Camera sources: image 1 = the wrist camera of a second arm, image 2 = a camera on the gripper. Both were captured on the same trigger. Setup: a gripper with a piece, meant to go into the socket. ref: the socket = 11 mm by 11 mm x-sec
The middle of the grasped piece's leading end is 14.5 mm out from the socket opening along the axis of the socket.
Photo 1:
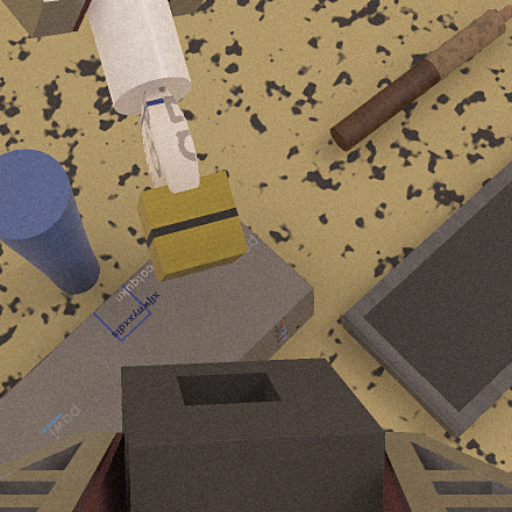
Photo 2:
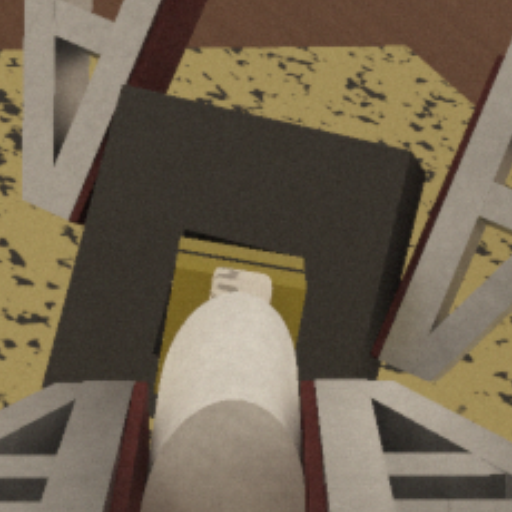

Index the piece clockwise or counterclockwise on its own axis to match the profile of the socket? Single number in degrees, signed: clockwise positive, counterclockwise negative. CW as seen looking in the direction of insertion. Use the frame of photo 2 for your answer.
+2.8
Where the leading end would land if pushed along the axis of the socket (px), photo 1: (202, 389)
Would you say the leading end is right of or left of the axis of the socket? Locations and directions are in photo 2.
Right
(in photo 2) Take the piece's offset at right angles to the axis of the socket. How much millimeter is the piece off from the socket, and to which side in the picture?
2.8 mm to the right
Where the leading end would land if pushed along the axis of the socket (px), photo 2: (261, 315)
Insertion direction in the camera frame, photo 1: [-0.01, 0.98, 0.21]
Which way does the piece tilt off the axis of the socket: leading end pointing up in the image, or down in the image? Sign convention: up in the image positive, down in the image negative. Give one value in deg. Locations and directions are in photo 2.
+19.8
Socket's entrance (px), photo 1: (227, 388)
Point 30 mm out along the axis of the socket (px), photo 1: (226, 130)
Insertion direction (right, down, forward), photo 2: [0.17, 0.18, 0.97]
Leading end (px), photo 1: (201, 268)
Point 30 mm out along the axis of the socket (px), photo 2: (152, 280)
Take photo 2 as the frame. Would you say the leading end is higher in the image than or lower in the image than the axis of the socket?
Lower
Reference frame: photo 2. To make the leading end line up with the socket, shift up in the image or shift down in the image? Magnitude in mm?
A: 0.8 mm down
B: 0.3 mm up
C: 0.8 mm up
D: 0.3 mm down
C
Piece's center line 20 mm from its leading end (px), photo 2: (227, 388)
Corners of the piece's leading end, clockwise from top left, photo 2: (183, 238), (299, 258), (278, 370), (163, 351)
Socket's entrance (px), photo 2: (229, 306)
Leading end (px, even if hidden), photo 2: (231, 305)
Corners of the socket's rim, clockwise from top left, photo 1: (176, 376), (265, 372), (282, 401), (184, 405)
